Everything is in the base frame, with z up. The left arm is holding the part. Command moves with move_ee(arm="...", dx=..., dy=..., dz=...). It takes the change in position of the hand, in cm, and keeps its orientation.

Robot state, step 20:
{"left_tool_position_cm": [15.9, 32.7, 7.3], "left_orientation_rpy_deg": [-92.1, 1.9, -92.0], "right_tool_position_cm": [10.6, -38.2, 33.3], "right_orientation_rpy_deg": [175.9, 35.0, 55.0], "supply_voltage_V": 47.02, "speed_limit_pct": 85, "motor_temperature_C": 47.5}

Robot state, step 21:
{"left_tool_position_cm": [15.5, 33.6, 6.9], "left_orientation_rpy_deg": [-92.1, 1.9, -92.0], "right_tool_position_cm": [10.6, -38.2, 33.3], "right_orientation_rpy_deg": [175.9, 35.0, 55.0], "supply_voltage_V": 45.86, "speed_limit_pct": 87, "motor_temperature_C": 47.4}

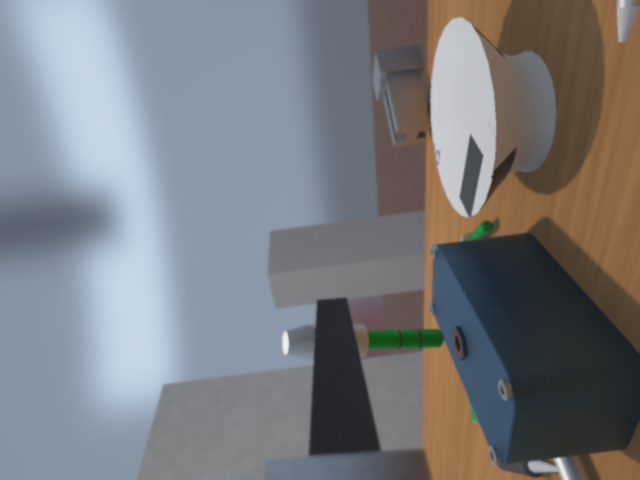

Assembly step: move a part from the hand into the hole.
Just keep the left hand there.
move_ee(arm="left", dx=0.0, dy=0.0, dz=0.0)
